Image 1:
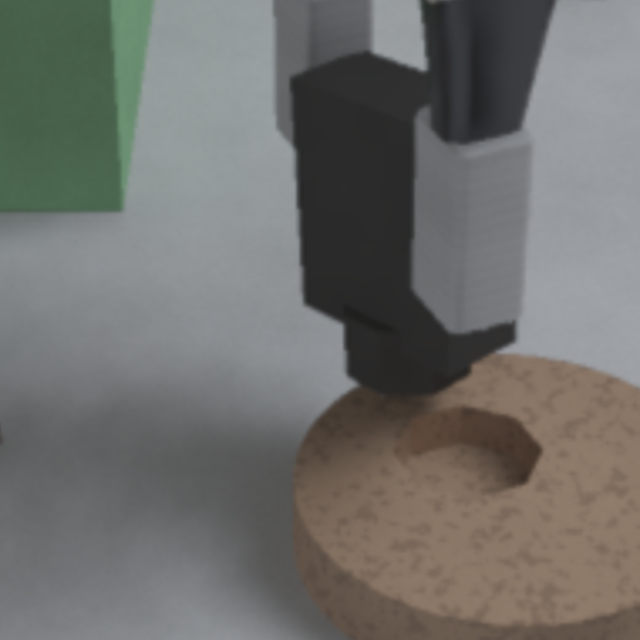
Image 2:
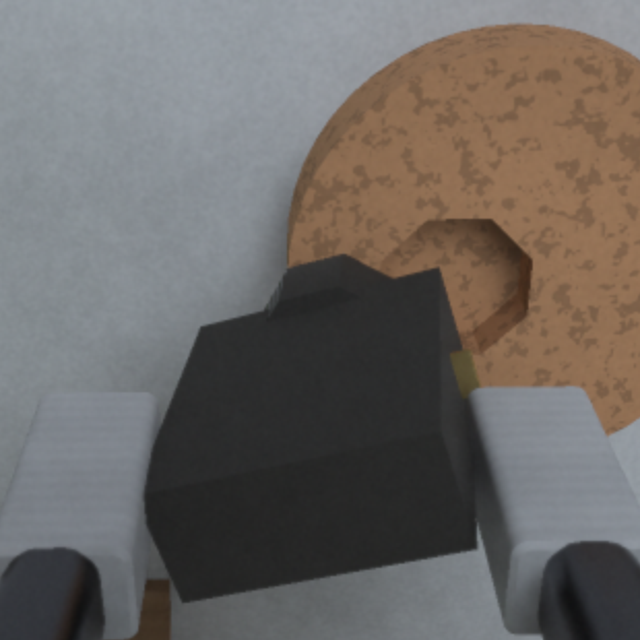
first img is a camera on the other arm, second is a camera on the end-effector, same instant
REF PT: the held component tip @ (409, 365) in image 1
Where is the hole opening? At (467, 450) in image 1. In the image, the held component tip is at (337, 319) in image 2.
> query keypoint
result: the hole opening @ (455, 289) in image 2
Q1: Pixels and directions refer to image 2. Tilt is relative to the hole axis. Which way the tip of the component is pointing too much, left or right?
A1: It points too much to the right.
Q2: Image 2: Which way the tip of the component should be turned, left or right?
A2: It should be turned to the left.
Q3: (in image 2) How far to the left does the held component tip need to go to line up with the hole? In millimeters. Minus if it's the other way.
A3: -13.3
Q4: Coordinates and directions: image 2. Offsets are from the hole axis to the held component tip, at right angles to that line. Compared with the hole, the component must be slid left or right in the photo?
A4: Right
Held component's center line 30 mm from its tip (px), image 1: (402, 142)
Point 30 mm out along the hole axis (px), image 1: (479, 240)
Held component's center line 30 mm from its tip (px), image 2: (311, 476)
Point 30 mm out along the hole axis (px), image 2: (503, 434)
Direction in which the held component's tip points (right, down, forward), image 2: [0.12, -0.48, 0.87]
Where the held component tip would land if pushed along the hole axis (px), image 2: (335, 303)
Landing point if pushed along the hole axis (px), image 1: (408, 392)
